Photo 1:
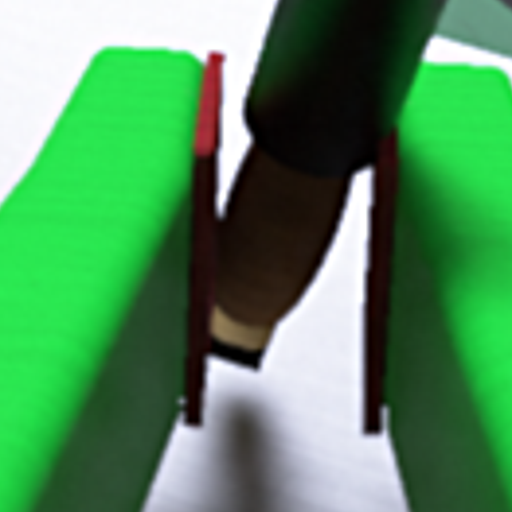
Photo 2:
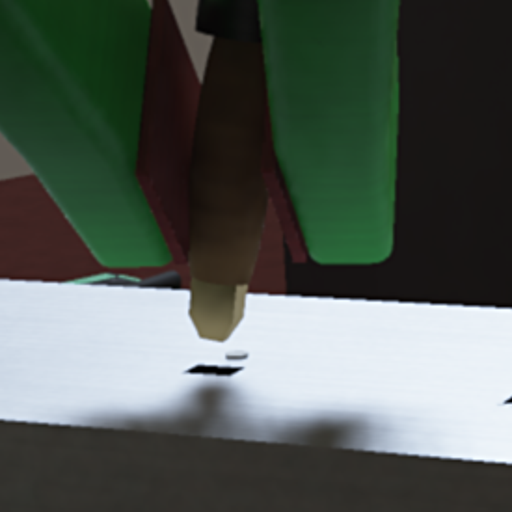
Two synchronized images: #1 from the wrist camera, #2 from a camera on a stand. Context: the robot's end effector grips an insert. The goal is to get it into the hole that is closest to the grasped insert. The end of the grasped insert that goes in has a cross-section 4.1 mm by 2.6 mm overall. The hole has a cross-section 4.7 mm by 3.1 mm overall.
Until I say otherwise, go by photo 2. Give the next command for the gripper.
Tilt the insert's top 9° left, pivoting on its tip. Roll it 4° clockwise, as seen from its top. Move the insert 0.11 cm farther from the camera. Then guide it straight in.
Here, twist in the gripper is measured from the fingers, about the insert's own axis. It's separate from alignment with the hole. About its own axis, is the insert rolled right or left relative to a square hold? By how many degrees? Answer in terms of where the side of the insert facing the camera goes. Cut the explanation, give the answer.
12° left
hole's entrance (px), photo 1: (232,341)
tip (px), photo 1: (237,335)
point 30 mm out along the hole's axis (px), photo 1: (237,97)
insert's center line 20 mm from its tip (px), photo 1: (296,176)
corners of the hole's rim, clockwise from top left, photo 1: (206,310), (274,331), (258,373), (189,351)
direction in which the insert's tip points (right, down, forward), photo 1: [-0.19, 0.54, 0.82]
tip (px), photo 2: (213,339)
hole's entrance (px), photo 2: (213,370)
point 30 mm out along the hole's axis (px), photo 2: (192,19)
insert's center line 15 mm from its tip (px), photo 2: (231,164)
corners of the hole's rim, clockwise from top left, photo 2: (180,373), (198,363), (246,367), (230,376)
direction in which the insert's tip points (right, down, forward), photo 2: [-0.10, 0.99, 0.13]
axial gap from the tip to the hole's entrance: 0.29 cm
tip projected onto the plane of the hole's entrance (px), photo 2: (215,373)
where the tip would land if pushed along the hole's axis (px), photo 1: (237,356)
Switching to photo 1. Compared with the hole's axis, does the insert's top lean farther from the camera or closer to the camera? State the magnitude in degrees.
1° farther
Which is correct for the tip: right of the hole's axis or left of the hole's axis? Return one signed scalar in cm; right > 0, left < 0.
0.03
